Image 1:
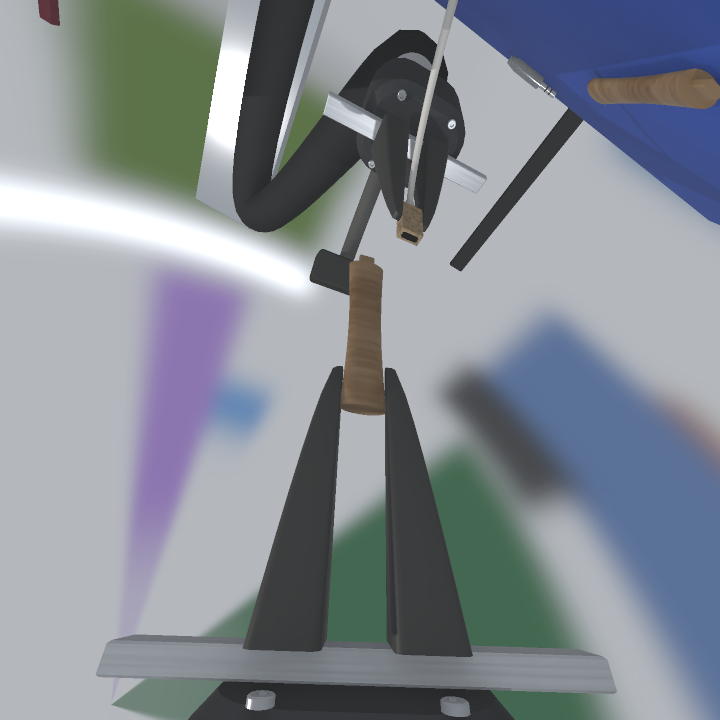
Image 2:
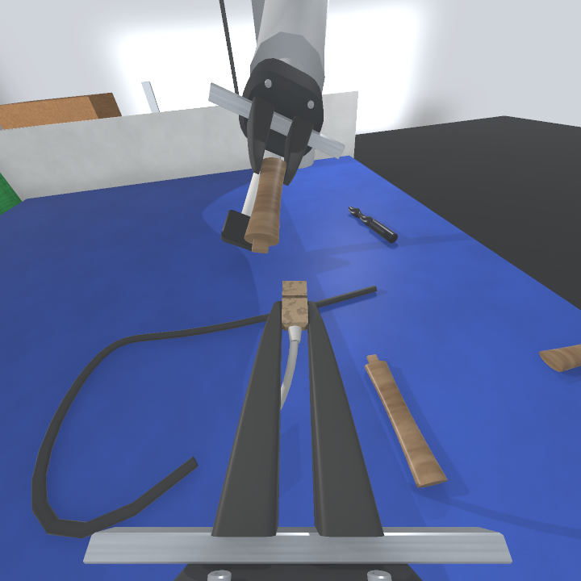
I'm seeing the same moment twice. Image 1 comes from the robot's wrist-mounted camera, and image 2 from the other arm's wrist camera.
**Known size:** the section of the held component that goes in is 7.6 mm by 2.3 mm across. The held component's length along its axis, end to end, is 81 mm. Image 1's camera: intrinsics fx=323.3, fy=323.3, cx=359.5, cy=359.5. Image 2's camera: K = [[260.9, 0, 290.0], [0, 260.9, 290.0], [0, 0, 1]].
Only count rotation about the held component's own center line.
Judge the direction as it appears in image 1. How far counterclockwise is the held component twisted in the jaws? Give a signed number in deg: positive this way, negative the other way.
-16

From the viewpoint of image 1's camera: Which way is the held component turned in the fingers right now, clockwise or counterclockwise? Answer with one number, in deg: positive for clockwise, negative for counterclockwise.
+16

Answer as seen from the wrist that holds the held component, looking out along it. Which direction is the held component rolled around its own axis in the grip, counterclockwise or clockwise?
Clockwise

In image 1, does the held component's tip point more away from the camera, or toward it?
Away
